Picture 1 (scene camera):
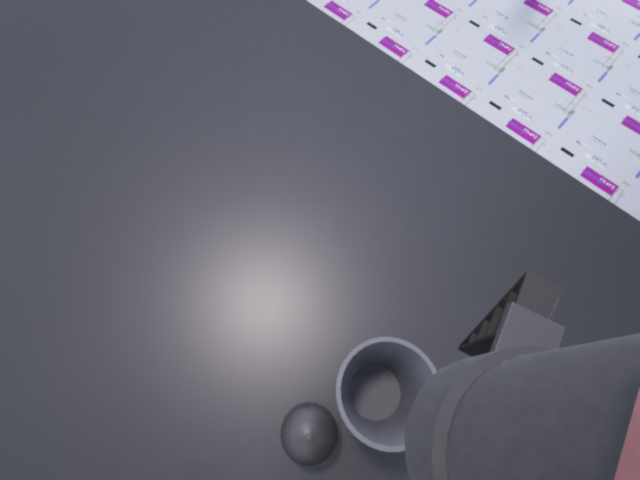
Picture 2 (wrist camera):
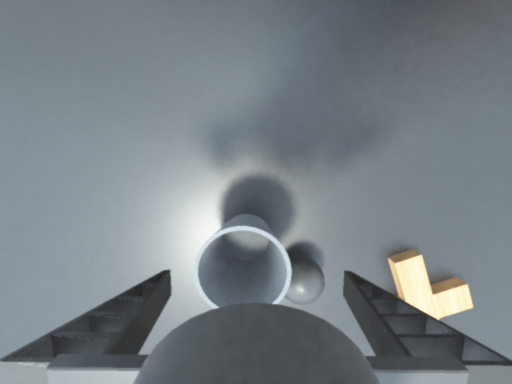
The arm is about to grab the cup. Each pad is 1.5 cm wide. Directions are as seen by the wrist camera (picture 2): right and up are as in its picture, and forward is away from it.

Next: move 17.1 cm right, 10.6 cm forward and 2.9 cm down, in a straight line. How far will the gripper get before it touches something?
All the way

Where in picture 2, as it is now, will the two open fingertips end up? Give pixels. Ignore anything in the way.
[385, 275] and [486, 275]

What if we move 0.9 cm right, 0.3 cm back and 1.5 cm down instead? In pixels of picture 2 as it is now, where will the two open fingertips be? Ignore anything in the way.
[186, 311] and [362, 312]

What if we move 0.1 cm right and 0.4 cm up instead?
[172, 274] and [344, 275]

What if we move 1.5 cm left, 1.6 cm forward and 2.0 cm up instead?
[155, 241] and [310, 242]

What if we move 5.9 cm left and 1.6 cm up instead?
[65, 253] and [237, 254]

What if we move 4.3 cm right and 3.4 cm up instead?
[247, 221] and [420, 222]

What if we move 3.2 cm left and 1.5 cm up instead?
[113, 255] and [286, 256]

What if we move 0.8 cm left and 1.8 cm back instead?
[142, 294] and [338, 296]

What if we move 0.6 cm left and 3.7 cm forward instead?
[178, 264] and [317, 265]
